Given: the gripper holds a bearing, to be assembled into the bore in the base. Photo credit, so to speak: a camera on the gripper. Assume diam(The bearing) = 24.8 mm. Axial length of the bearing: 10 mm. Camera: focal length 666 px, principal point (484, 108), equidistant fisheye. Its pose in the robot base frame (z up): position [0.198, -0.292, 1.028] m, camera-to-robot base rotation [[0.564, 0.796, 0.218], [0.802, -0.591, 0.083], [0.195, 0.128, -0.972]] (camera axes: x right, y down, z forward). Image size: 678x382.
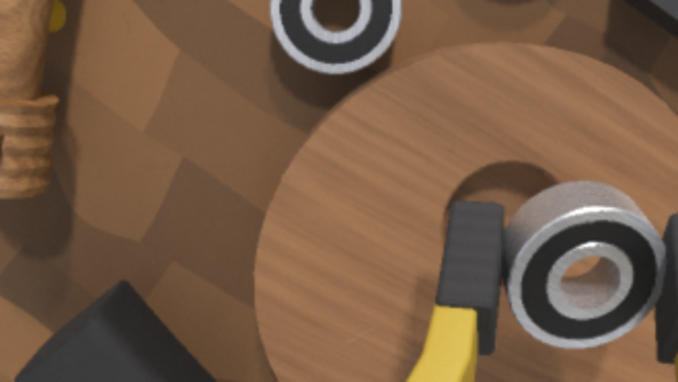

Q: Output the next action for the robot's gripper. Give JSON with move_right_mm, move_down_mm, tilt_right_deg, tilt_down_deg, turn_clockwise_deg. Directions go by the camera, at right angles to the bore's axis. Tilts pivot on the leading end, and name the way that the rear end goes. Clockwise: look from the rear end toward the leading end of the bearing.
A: {"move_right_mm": -5.0, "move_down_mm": 3.4, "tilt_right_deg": 4, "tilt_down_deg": -9, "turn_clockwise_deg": 0}
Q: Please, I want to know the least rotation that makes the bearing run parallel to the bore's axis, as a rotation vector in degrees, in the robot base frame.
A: [-9, -5, 0]
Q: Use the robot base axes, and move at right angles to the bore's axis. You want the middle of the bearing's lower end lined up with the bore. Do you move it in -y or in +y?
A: -y
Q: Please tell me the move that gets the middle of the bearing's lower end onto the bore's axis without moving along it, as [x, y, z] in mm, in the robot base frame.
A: [0.0, -6.0, 0.0]
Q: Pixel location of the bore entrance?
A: (508, 227)
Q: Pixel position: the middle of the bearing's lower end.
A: (574, 251)
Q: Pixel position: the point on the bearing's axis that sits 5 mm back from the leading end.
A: (582, 266)
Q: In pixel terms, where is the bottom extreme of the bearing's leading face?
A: (568, 314)
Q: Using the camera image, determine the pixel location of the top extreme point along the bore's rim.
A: (508, 163)
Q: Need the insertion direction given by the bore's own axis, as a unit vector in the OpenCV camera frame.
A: [-0.20, -0.13, 0.97]
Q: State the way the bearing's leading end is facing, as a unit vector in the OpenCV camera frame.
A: [-0.12, -0.29, 0.95]
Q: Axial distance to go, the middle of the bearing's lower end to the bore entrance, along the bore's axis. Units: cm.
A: 2.6 cm
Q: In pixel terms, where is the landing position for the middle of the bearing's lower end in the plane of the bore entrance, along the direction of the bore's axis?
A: (532, 208)
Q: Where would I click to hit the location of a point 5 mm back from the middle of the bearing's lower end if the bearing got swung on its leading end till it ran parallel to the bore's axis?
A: (584, 262)
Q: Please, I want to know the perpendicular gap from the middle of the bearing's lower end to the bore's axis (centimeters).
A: 0.6 cm
